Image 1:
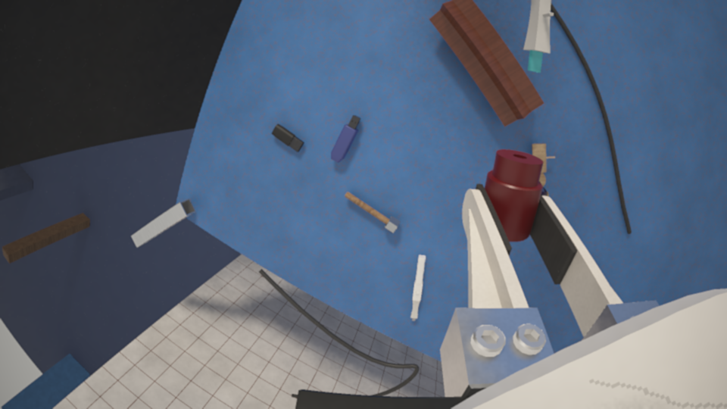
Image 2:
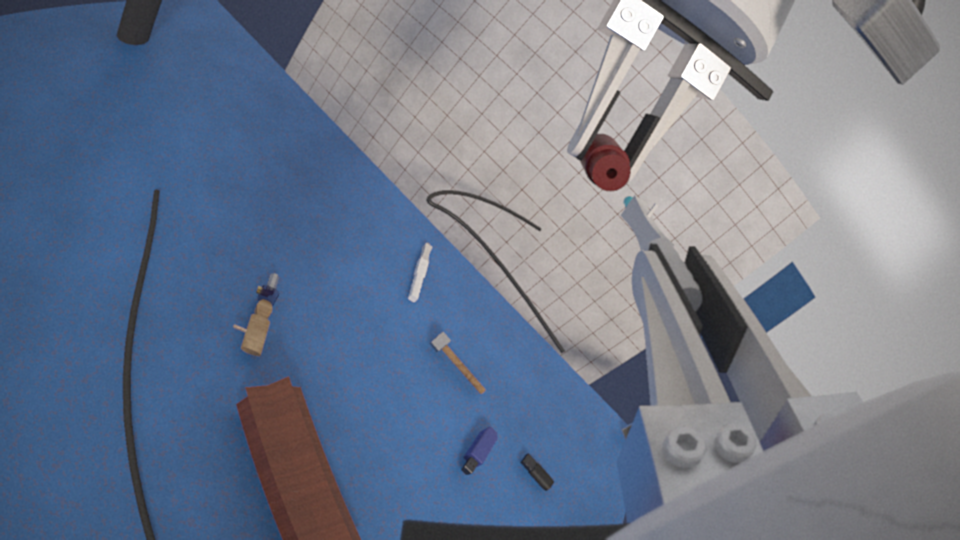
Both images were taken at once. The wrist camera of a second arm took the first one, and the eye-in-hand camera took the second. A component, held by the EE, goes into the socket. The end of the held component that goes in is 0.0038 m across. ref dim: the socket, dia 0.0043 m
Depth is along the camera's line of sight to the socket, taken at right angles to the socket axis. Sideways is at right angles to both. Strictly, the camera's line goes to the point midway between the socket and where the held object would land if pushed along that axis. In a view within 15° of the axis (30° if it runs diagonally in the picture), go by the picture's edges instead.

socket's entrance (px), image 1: (519,156)
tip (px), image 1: (533,71)
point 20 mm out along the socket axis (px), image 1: (531,89)
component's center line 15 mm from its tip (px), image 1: (539,20)
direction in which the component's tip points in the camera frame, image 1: [-0.06, 0.91, 0.41]
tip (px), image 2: (628,201)
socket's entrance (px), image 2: (611,173)
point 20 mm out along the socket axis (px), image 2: (624,194)
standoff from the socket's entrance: 25.2 mm
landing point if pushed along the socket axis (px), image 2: (611,173)
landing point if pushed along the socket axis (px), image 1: (519,156)
